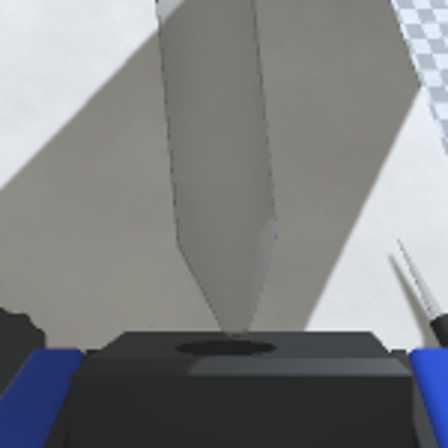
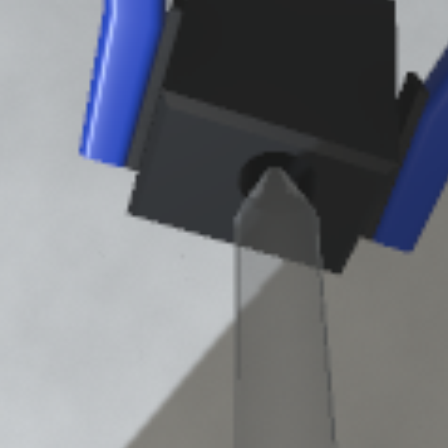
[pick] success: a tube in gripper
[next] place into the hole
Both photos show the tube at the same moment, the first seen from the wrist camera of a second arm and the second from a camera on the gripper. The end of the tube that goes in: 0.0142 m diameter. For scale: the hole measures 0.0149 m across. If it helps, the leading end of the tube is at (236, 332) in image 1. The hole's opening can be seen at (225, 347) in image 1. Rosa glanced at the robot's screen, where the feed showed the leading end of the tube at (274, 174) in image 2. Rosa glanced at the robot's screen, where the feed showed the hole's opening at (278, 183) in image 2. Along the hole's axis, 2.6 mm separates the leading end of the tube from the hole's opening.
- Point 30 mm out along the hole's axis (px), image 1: (226, 140)
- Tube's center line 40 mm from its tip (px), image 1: (210, 50)
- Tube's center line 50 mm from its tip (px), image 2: (283, 397)
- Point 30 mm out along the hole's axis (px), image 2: (265, 302)
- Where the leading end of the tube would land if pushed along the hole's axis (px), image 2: (275, 165)
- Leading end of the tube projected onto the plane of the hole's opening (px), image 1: (236, 351)
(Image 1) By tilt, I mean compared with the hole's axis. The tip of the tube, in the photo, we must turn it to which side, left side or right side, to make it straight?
left
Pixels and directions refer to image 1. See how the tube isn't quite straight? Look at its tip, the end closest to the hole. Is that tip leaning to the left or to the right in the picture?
Right
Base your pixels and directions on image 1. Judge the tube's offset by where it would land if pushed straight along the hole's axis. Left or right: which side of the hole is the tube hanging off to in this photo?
right
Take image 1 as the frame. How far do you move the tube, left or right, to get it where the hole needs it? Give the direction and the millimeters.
1.5 mm left
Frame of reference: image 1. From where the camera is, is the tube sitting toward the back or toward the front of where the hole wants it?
front
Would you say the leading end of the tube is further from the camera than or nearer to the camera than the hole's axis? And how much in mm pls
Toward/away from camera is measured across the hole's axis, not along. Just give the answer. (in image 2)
Nearer, 4.1 mm
